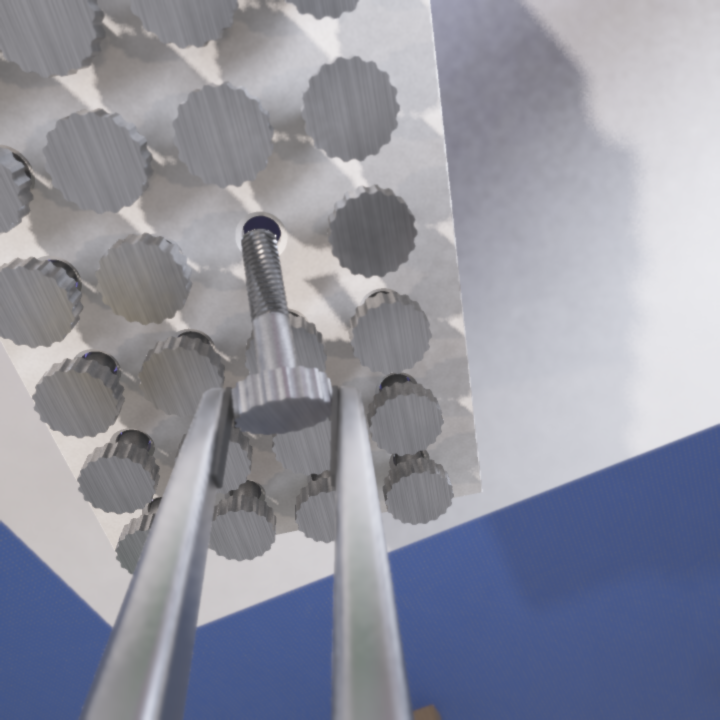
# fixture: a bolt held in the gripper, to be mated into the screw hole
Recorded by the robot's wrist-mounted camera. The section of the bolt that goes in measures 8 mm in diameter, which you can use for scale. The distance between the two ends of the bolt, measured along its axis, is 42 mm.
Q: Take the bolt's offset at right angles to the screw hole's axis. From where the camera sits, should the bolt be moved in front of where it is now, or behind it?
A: behind

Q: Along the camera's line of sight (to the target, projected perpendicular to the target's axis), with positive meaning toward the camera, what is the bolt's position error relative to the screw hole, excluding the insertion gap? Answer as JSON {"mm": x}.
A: {"mm": 2.9}

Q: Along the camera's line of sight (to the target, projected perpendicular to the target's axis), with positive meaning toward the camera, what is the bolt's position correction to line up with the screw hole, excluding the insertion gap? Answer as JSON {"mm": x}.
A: {"mm": -2.9}

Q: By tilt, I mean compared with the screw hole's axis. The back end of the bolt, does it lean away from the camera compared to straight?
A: Yes

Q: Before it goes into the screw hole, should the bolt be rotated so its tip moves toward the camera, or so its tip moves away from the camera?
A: It should be rotated so its tip moves away from the camera.

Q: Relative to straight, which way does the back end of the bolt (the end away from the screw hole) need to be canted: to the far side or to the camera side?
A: Camera side

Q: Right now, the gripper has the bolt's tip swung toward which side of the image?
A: Left

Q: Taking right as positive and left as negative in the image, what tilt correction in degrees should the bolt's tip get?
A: 14°

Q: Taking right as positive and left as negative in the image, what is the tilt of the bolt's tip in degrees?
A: -14°
